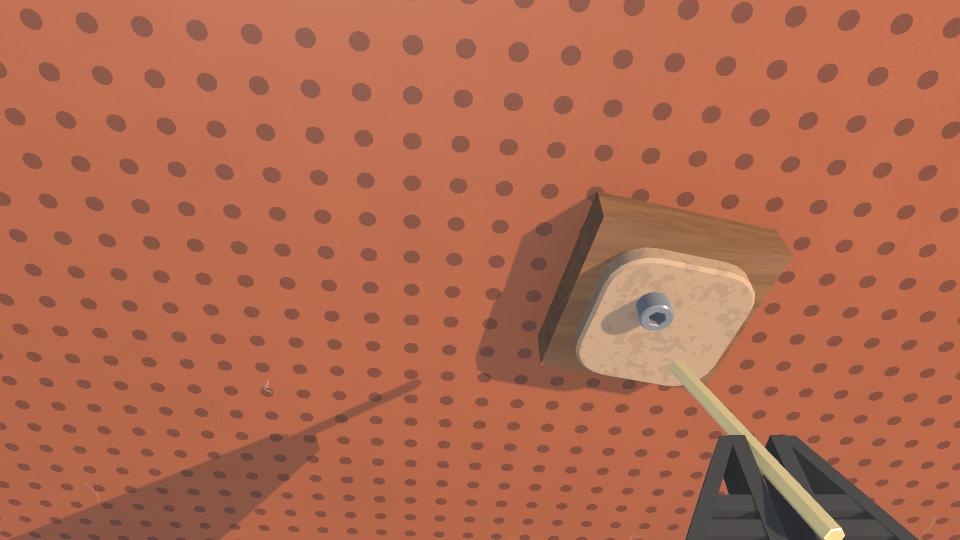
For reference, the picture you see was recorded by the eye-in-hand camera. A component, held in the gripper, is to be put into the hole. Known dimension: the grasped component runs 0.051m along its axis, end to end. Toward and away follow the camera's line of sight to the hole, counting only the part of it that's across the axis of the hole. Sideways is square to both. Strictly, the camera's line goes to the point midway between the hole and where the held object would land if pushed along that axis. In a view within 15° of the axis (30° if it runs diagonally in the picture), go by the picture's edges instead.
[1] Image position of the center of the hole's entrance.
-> (657, 319)
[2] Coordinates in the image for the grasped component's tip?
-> (676, 365)
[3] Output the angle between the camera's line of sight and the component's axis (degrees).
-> 38.3°
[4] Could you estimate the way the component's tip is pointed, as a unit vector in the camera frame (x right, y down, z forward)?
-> [-0.16, -0.34, 0.93]
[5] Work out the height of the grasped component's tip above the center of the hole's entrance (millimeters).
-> 15.9 mm
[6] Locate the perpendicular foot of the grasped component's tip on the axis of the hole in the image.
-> (673, 369)
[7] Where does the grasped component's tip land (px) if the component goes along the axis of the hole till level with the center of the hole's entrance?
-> (659, 315)
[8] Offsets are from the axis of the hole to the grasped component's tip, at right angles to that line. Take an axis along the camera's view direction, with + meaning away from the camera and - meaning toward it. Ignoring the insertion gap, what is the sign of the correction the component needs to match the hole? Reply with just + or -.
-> +
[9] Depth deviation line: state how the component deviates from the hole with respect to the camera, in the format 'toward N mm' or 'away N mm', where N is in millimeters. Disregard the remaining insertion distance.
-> toward 1.0 mm
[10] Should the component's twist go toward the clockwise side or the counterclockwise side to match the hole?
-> clockwise
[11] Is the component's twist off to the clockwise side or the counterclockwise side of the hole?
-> counterclockwise
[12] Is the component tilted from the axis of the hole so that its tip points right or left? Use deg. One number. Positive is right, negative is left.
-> -15.4
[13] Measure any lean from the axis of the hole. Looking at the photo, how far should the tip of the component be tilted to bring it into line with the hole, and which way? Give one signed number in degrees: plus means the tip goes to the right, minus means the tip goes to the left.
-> 15.4°
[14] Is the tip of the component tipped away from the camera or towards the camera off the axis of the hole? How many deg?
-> Away, 13.1°
